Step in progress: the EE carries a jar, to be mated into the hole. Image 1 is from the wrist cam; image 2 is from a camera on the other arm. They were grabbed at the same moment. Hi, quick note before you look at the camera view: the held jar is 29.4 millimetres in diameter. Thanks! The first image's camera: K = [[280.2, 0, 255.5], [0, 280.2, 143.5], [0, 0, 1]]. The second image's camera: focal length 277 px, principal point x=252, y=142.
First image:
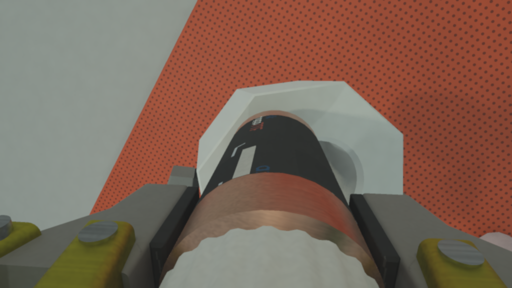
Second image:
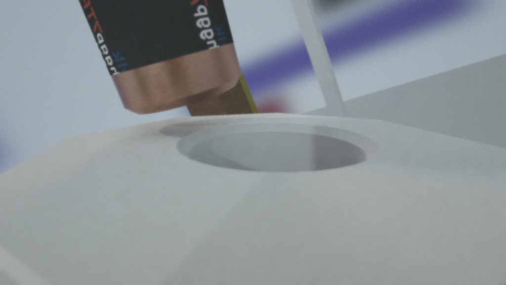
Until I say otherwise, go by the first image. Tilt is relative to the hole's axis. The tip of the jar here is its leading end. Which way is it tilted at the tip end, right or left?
right
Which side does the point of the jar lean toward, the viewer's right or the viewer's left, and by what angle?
The viewer's right, 14°
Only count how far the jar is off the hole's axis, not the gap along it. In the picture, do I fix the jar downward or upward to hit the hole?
Fix it downward in the picture.
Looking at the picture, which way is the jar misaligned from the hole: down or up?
Up
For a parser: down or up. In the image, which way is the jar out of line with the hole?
up
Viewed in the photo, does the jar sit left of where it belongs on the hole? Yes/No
Yes
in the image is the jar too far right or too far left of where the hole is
too far left
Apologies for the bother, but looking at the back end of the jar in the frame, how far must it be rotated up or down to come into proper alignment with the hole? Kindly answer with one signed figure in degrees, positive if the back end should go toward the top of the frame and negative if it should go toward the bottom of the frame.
+5°
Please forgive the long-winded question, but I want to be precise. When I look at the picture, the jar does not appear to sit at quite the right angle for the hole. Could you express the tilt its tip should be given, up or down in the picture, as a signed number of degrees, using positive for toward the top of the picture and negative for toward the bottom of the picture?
-5°
